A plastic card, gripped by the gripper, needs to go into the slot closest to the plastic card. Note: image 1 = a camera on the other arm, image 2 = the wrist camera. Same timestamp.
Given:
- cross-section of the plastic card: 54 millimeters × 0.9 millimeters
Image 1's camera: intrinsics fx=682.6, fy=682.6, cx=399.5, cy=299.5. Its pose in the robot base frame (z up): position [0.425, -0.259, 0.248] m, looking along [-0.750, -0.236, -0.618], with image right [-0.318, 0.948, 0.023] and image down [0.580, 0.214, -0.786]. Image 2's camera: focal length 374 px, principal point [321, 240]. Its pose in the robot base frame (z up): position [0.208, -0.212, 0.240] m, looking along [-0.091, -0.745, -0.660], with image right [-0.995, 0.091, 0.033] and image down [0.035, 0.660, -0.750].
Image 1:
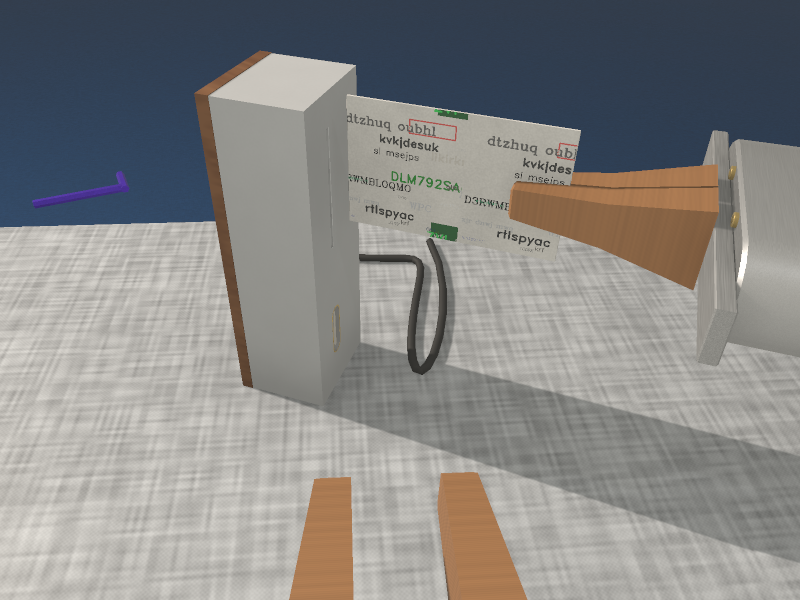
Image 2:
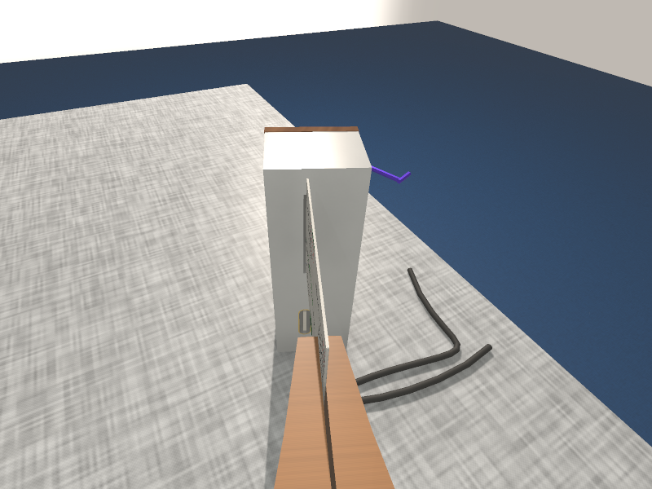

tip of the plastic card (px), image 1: [348, 161]
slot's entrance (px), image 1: [330, 191]
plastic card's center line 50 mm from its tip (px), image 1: [471, 183]
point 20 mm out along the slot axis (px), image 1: [376, 200]
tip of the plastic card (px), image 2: [306, 225]
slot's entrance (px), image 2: [305, 237]
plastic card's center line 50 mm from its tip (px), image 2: [314, 306]
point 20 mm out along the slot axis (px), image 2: [307, 264]
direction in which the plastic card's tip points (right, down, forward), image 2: [-0.09, -0.66, 0.75]
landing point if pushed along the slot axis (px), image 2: [305, 215]
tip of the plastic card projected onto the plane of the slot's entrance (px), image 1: [328, 157]

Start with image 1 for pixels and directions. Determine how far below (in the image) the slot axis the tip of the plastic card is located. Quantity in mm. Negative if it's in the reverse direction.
-13.1

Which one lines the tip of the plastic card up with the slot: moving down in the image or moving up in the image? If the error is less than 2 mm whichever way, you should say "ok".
down

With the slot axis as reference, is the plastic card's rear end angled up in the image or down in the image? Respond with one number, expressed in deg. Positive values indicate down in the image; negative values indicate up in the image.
0

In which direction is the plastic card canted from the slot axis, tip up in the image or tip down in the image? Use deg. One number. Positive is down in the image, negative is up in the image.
0

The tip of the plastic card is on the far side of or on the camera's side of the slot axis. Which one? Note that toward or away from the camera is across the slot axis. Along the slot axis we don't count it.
camera's side

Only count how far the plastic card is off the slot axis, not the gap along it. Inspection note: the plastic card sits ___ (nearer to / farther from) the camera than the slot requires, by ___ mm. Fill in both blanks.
Nearer to, 7.5 mm

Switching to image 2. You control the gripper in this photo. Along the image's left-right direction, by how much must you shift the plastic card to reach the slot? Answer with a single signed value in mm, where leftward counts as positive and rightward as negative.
+1.3 mm

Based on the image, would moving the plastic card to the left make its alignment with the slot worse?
No

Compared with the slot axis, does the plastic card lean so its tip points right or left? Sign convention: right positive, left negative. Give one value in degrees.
0
